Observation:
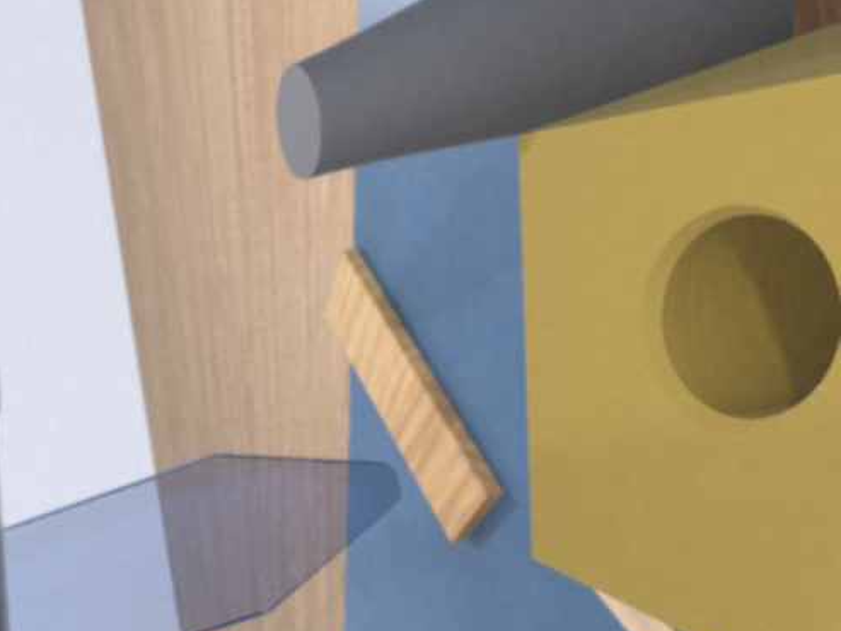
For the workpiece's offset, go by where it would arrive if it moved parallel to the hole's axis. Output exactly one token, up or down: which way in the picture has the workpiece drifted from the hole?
down
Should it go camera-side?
Yes.
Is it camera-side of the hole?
No.
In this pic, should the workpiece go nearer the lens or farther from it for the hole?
Nearer
